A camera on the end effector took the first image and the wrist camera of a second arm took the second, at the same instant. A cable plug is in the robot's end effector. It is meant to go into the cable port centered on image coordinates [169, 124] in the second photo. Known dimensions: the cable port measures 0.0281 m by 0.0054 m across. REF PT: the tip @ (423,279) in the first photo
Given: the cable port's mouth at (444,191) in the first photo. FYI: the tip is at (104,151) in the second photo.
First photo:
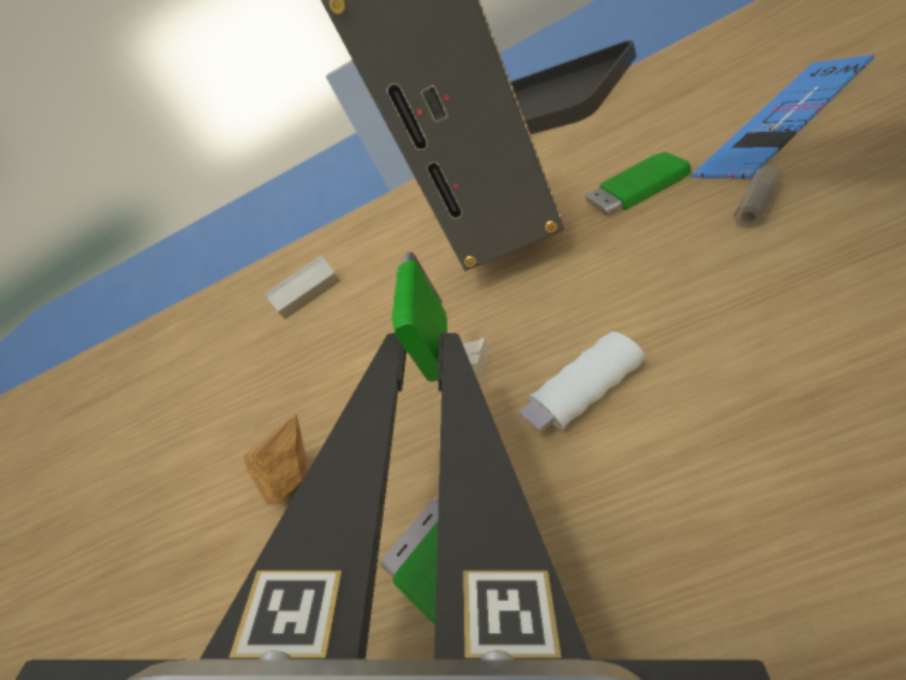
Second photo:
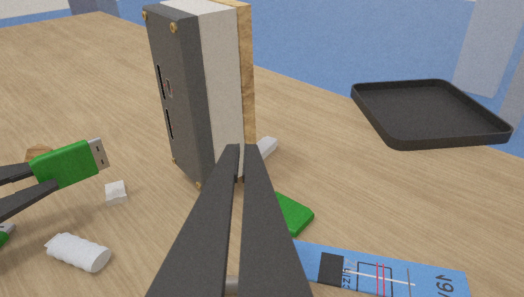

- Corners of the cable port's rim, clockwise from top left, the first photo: (425,166), (436,161), (463,214), (452,219)
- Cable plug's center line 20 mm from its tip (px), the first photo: (422,307)
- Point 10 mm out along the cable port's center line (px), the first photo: (444,199)
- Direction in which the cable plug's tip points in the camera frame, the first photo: [-0.03, -0.61, 0.80]
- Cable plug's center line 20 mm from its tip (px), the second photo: (77,162)
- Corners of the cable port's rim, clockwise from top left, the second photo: (165,107), (168,109), (174,140), (171,138)
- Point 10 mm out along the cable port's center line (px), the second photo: (157,128)
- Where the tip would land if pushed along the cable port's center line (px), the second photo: (164,130)
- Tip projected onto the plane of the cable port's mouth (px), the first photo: (427,227)

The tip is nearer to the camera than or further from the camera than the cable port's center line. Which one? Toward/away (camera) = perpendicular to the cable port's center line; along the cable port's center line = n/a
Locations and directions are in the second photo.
Further

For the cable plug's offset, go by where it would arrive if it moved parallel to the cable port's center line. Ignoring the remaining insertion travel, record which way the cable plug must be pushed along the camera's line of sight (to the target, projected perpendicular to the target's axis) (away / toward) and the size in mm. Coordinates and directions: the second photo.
Toward, 19.6 mm

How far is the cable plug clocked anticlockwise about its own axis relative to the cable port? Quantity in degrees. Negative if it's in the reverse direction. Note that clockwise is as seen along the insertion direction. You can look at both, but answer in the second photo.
0

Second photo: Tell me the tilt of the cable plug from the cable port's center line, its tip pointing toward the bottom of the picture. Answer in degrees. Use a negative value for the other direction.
-1

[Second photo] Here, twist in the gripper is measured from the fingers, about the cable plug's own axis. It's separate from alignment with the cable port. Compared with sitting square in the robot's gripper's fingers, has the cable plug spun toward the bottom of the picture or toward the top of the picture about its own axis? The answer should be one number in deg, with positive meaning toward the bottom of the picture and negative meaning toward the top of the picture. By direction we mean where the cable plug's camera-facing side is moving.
-26

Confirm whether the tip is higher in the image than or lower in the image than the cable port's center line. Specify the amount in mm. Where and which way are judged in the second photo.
Lower, 3.1 mm
